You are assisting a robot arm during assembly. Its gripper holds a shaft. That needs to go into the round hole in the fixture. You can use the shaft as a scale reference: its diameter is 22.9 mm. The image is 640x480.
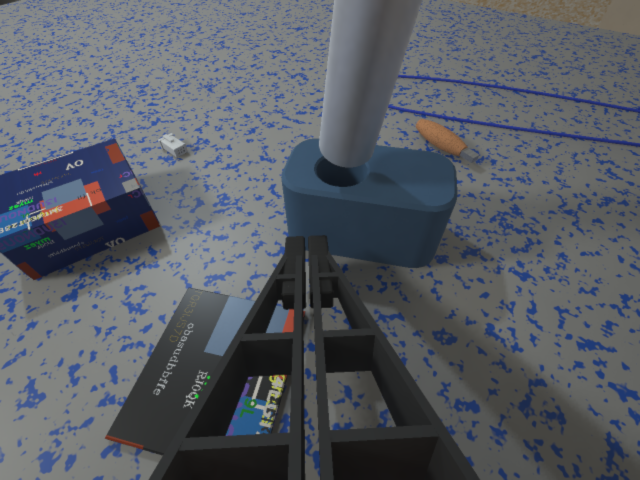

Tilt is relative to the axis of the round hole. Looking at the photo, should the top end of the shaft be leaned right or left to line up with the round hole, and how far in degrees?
Left, 6°
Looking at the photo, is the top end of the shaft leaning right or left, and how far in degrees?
Right, 6°
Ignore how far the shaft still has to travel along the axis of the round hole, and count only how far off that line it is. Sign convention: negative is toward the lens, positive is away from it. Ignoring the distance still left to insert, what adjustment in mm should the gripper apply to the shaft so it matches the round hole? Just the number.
2.1
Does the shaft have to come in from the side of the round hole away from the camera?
No
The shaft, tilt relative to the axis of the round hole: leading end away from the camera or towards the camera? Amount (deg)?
13° away
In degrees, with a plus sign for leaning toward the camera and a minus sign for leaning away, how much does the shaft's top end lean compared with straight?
+13°
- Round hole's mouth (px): (342, 168)
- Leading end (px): (346, 145)
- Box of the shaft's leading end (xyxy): [319, 124, 373, 167]
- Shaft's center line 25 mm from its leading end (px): (357, 95)
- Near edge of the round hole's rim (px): (341, 185)
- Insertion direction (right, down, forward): [0.01, 0.64, 0.77]
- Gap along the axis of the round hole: 13.6 mm
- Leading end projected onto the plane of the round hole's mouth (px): (345, 171)
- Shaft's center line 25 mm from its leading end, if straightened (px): (350, 85)
